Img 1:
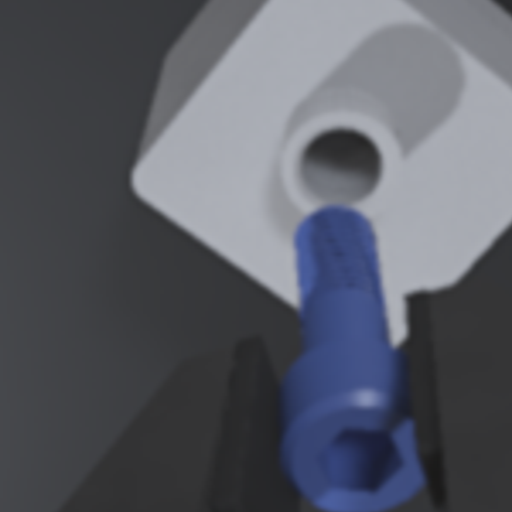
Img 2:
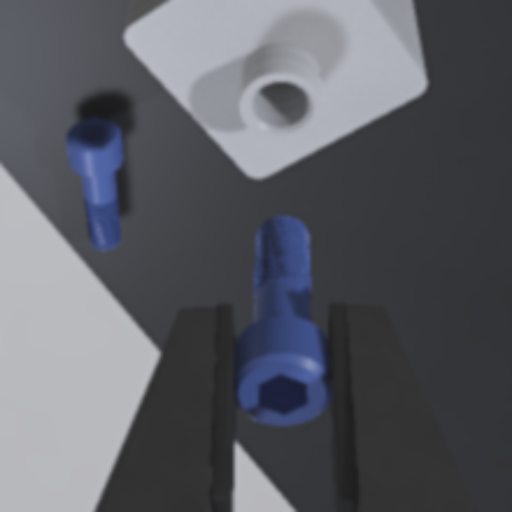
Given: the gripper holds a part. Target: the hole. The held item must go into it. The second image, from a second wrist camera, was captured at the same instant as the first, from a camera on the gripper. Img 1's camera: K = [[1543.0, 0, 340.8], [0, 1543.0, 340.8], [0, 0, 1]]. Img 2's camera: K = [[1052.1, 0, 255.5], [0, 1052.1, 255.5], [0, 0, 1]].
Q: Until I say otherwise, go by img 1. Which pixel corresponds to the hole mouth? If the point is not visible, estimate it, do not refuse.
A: (342, 169)
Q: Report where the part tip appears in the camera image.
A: (334, 238)
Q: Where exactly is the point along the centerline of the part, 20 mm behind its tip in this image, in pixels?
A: (348, 359)
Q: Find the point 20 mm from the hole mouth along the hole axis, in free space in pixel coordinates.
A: (345, 241)
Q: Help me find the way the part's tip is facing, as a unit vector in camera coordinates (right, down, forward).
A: [-0.06, -0.57, 0.82]
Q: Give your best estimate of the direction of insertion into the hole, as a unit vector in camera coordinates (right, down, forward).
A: [-0.02, -0.46, 0.89]
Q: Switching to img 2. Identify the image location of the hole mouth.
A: (280, 107)
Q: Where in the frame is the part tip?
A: (282, 236)
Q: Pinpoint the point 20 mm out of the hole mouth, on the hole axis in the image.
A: (281, 187)
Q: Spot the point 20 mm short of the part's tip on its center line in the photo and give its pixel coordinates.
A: (282, 323)
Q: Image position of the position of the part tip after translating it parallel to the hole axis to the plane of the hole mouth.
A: (281, 125)
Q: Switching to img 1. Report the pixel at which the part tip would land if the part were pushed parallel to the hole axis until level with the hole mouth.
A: (331, 140)
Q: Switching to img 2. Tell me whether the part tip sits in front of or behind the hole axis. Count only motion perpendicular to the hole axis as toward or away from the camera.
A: behind
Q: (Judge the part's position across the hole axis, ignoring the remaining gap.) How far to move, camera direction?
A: 3.6 mm toward the camera.
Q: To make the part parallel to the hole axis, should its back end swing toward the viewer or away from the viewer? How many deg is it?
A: 8° away
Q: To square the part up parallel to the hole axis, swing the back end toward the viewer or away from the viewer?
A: away
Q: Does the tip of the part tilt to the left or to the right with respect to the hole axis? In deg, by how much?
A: 0°
